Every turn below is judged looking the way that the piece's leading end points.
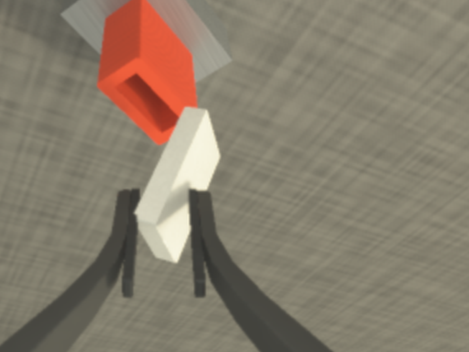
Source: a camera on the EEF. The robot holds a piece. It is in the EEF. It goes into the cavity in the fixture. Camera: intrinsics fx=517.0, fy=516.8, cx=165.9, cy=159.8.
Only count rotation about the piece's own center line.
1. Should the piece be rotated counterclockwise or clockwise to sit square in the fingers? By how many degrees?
16° clockwise

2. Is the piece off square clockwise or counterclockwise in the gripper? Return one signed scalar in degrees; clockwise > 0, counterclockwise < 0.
-16
